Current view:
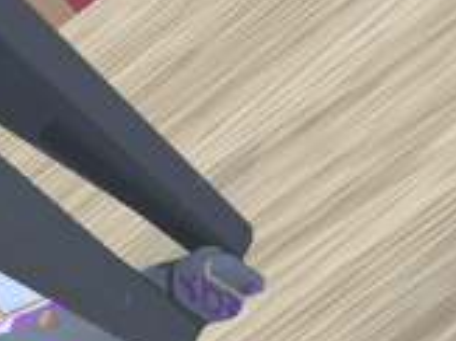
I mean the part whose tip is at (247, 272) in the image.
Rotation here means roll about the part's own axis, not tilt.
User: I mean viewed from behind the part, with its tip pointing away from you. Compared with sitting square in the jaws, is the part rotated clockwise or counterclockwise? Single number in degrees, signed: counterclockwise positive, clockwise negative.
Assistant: -17

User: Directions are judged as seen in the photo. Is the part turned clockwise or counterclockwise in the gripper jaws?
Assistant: counterclockwise
